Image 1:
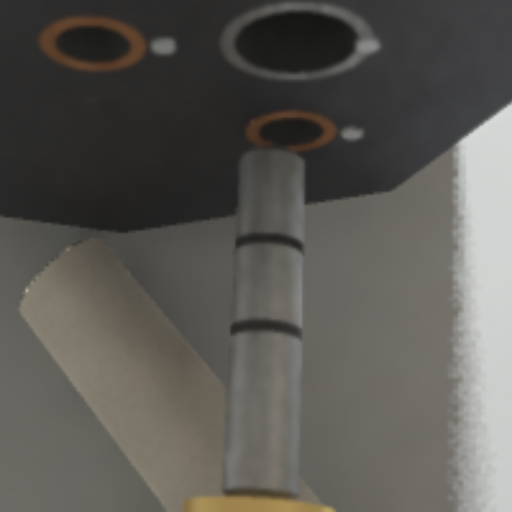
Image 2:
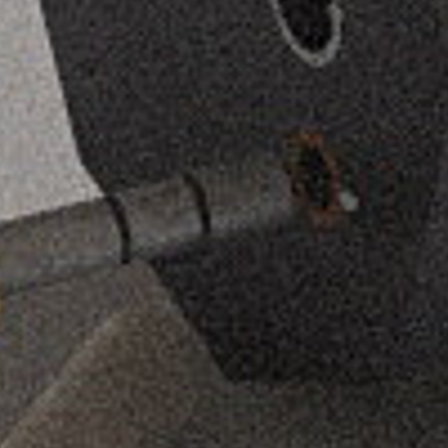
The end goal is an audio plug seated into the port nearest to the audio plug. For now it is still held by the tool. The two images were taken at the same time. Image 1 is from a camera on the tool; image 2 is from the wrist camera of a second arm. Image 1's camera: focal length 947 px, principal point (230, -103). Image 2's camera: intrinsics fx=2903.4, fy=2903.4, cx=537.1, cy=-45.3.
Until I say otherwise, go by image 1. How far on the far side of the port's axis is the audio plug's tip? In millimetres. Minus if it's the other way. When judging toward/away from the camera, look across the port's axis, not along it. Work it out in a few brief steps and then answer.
Image 1: tip at (272, 153), port at (290, 131)
Image 2: tip at (287, 185), port at (315, 177)
Let g be the gap along the axis, d the offset away from image 1's camera, and s the offset to the right in image 1
s ≈ -1.9 mm
In image 1 it looks 2.1 mm out along the axis: 0.91 g + 0.42 d = 2.1
In image 2 it looks 0.0 mm across the axis (down is positive): 0.91 d + 0.4 s = 0.0
Solving: g = 1.9 mm, d = 0.8 mm
Answer: 0.8

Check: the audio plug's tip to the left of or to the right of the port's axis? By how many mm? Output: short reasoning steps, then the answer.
Tip at (272, 153), port at (290, 131)
Gap along the axis ≈ 1.9 mm
Pushed straight in, it lands at (271, 135)
Its miss has a component of 19.3 px left
Scale that way ≈ 9.92 px/mm
Offset = 19.3 / 9.92 = 1.9 mm
Answer: Left, 1.9 mm

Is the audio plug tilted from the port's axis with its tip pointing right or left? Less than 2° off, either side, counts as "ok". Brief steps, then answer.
Tip at (272, 153)
20 mm back along its center line: (264, 371)
If it were straight, that would be at (277, 371)
The difference has a component of 12.7 px left
At about 11.52 px/mm, that's 12.7 / 11.52 = 1.1 mm
Its tail end leans asin(1.1 / 20) = 3° that way, so its tip points right
Answer: Right
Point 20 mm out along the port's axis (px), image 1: (299, 345)
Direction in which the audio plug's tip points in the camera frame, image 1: [0.06, -0.78, 0.62]
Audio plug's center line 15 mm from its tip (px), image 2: (133, 225)
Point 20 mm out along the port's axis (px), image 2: (113, 234)
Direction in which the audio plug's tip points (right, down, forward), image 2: [0.86, -0.19, 0.47]
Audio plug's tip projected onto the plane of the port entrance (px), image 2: (305, 180)
